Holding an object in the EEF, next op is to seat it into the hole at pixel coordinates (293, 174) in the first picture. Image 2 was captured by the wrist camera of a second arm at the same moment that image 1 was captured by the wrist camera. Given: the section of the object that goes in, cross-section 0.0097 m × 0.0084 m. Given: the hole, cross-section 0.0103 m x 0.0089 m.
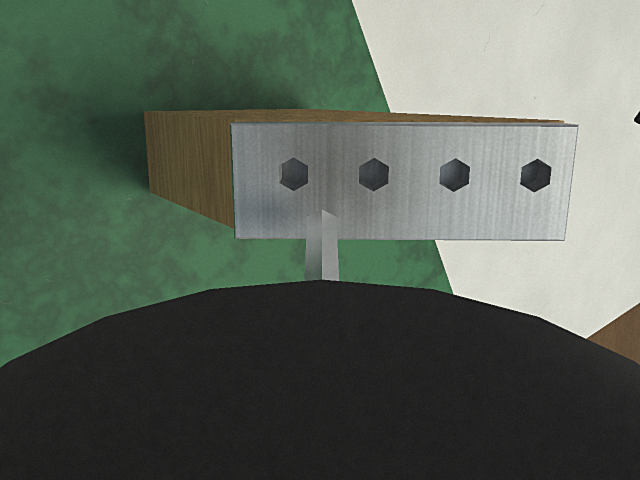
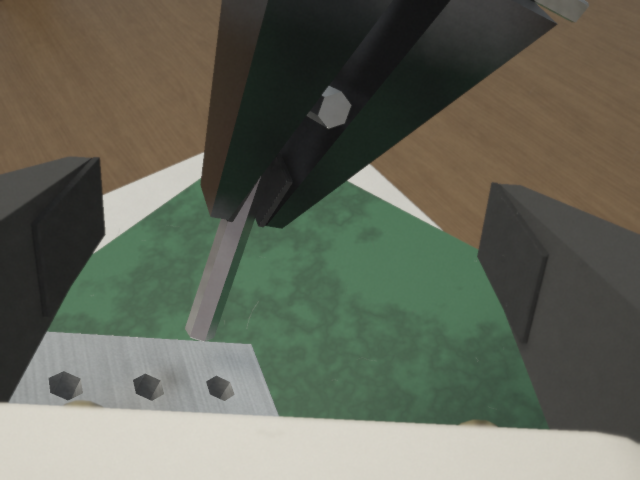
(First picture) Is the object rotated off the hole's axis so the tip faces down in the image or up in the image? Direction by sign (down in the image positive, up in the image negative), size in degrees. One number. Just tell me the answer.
-17
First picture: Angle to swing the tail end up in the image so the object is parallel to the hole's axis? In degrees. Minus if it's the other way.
17
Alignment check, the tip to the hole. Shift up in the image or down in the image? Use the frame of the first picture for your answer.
up
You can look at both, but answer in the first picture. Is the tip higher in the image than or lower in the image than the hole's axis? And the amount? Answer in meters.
lower, 0.0127 m
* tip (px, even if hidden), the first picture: (321, 223)
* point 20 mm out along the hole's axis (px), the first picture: (288, 184)
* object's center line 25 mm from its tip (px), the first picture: (321, 271)
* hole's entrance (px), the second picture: (220, 388)
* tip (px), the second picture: (198, 334)
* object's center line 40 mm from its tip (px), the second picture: (237, 221)
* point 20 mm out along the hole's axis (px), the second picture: (246, 347)
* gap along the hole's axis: 0.0106 m
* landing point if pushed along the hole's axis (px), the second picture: (186, 356)
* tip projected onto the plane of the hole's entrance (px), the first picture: (322, 215)
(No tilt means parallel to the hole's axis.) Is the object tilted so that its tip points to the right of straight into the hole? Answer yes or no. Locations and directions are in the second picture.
yes
